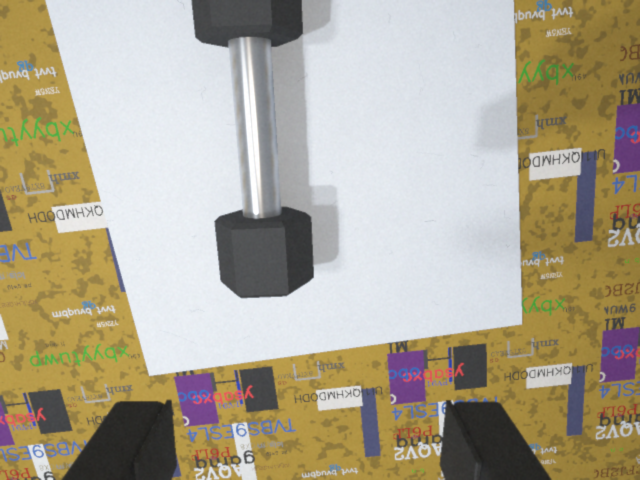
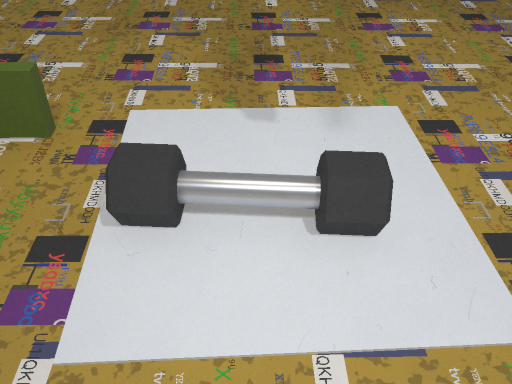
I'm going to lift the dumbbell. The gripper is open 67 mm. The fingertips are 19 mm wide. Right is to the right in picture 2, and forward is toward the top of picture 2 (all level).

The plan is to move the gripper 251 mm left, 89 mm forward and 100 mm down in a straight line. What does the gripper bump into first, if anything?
Nothing
